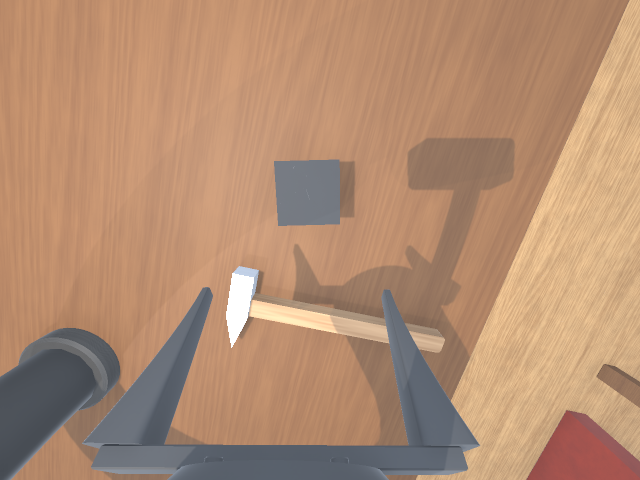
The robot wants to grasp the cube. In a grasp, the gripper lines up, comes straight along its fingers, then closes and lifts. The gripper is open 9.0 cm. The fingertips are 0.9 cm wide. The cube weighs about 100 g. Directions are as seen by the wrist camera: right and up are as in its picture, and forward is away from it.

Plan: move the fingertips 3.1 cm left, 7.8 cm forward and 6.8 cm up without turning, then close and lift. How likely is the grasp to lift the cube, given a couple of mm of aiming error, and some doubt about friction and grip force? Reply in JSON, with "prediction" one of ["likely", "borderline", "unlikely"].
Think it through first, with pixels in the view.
Open fingertips: (214, 190) and (322, 192)
Their height above the table: 2.7 cm
Way in: a finger hits the cube at (323, 214).
Answer: {"prediction": "unlikely"}

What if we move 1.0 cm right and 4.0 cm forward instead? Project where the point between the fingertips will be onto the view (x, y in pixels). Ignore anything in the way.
(317, 280)

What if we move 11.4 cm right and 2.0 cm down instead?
(514, 330)

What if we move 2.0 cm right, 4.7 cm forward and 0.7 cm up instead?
(331, 269)

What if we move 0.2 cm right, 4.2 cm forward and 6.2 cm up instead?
(306, 189)

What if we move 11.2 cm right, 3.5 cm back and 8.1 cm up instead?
(578, 101)

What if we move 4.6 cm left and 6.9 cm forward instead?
(247, 274)

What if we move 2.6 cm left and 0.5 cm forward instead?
(250, 289)

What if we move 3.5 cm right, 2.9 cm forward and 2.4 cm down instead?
(355, 320)
